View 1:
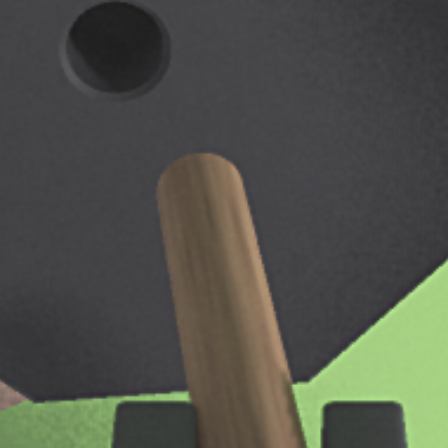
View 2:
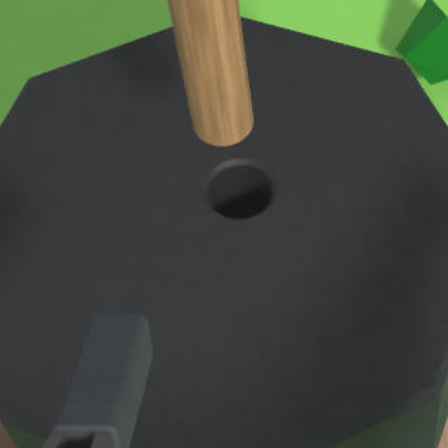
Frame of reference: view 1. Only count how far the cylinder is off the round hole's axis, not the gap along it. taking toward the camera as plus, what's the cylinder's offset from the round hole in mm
-4.1 mm
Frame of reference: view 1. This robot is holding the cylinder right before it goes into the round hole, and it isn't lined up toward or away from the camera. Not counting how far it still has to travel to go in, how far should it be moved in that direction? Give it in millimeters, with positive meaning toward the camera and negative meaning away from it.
+4.1 mm
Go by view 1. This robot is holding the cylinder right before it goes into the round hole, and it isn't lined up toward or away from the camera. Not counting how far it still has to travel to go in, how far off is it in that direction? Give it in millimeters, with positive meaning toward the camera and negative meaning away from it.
-4.1 mm
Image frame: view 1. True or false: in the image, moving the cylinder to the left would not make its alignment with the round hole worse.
True
